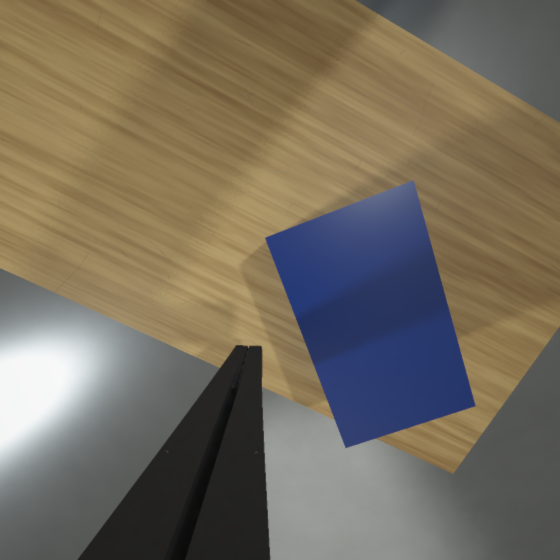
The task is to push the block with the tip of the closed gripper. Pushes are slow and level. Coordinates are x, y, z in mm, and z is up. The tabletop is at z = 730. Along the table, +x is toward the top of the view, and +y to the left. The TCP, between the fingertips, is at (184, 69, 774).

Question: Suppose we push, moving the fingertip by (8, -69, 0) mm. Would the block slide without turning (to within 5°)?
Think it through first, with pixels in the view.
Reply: The push goes from (248, 361) to (393, 345).
In the view, it goes mostly right.
The center of mass is at (357, 310). Projected to the push's height, it's at (369, 321).
The push's line passes below the center of mass.
Pushing right, below the center of mass, turns it counterclockwise.
Answer: No
